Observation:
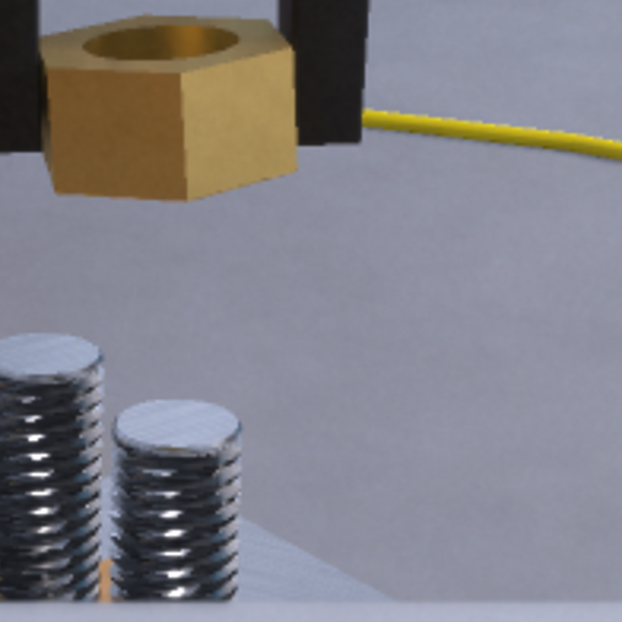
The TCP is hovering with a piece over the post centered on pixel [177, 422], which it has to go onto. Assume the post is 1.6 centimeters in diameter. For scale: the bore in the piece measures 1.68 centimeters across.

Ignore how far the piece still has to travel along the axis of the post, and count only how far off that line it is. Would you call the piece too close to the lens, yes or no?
Yes
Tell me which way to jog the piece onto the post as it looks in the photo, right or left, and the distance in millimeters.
Right, 1.8 millimeters
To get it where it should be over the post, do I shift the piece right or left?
right
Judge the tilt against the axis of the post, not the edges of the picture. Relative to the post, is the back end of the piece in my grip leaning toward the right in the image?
No
